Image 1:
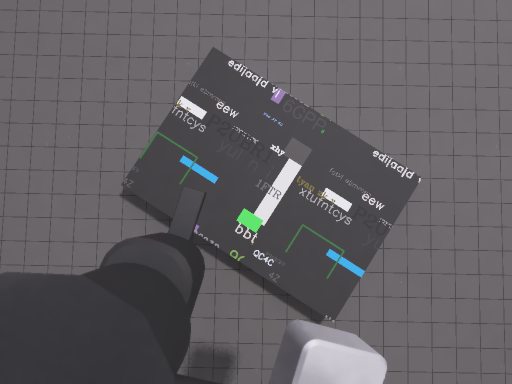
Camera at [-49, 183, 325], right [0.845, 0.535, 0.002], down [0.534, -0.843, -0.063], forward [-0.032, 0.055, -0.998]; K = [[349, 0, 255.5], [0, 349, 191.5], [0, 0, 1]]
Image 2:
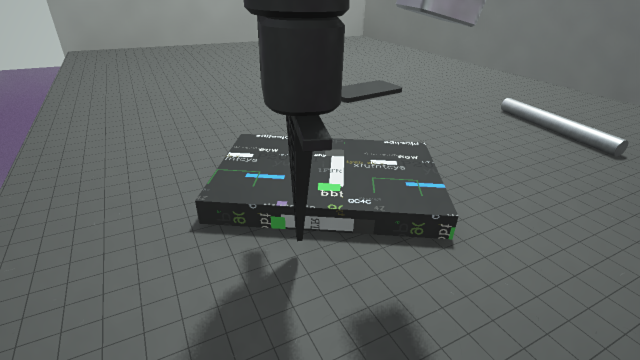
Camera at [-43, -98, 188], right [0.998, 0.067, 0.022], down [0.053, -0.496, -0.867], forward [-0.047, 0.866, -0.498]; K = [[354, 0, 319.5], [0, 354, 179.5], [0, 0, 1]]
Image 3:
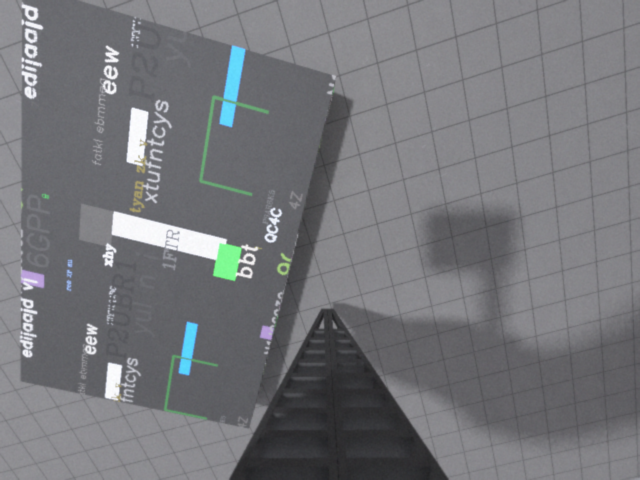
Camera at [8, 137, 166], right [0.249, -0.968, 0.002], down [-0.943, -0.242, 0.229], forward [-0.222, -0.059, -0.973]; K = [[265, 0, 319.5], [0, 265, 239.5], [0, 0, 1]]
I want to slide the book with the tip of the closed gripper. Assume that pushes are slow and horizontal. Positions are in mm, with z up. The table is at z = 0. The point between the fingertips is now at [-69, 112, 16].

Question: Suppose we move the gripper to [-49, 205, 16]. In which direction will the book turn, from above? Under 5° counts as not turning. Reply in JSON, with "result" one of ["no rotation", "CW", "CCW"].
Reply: {"result": "no rotation"}
